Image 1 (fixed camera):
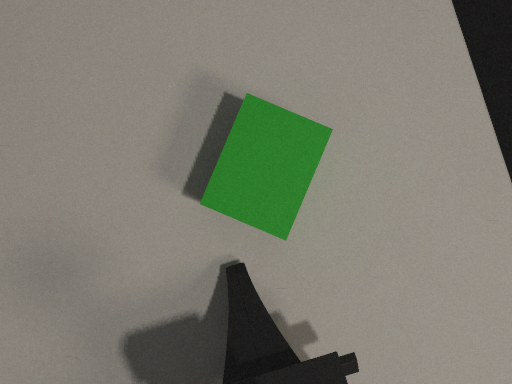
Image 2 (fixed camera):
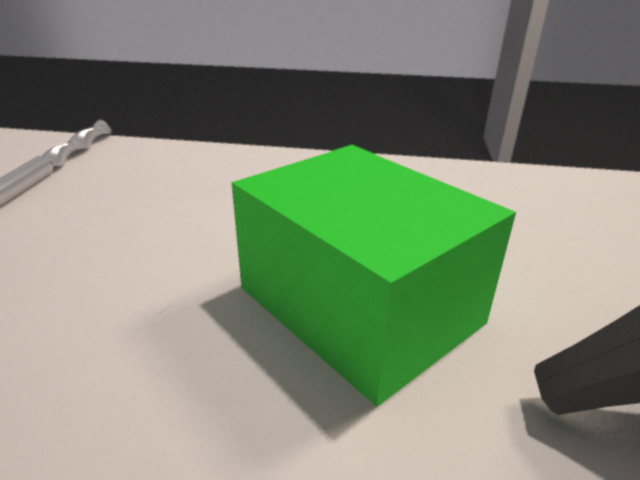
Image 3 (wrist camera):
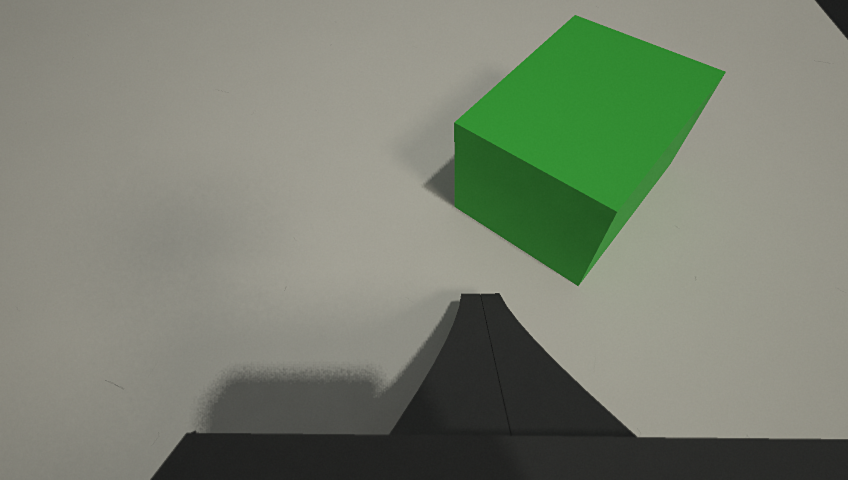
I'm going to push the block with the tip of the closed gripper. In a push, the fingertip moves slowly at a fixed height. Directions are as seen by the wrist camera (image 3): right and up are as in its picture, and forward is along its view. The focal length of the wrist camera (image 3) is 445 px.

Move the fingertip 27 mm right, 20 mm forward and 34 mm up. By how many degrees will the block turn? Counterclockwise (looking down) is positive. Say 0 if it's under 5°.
0

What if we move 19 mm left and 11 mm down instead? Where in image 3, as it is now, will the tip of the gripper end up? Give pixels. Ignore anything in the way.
(426, 333)

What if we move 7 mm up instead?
(480, 281)
